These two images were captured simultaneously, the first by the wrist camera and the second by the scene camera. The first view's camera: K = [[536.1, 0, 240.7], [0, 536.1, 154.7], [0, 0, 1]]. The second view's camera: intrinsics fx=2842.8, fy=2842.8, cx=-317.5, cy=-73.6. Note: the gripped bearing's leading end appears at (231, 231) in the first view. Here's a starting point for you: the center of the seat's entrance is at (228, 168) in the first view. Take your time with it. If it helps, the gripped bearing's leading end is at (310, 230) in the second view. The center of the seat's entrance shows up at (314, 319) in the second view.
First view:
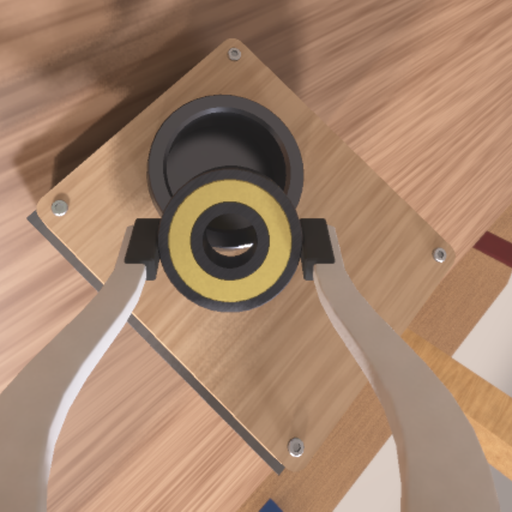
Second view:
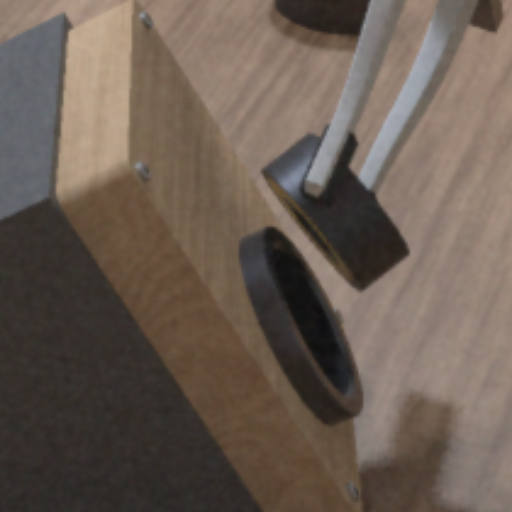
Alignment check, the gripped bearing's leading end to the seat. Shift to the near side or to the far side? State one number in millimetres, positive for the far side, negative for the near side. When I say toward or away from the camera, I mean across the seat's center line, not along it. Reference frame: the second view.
-6.4

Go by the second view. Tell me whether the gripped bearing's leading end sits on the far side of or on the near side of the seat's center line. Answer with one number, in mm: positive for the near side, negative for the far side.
-6.4

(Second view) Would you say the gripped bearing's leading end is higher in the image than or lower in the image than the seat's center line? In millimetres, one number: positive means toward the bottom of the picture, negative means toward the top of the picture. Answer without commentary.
-18.3

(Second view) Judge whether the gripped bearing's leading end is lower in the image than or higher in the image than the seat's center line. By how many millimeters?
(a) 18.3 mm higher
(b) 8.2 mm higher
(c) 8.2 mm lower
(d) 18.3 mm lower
a

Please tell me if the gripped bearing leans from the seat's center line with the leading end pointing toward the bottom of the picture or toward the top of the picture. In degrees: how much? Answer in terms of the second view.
Down, 13°

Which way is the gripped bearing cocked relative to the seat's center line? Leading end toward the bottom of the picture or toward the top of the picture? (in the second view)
Down

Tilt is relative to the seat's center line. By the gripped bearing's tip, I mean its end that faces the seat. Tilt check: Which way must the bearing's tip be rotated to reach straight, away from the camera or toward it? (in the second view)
The tip must be rotated 17° away from the camera.

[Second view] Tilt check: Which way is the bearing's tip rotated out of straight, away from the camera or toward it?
The tip is rotated 17° toward the camera.

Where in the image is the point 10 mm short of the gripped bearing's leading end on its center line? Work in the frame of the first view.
(230, 238)

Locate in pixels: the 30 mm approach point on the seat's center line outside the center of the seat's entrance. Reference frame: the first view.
(253, 136)

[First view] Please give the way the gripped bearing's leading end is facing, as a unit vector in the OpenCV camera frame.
[0.00, -0.03, 1.00]

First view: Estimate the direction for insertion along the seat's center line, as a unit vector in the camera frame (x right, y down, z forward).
[-0.22, 0.28, 0.94]

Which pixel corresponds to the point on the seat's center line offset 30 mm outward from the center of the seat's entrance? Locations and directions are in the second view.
(436, 265)

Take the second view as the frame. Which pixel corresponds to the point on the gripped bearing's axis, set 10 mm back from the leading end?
(345, 203)

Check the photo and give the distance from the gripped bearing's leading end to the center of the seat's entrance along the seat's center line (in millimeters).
6.8 mm

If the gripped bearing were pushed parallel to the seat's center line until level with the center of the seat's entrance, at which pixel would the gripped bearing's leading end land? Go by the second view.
(284, 242)

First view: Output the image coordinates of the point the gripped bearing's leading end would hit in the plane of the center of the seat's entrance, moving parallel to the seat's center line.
(226, 234)

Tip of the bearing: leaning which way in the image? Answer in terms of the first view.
Right

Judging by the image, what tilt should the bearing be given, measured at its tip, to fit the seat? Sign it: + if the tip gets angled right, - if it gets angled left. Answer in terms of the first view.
-12°
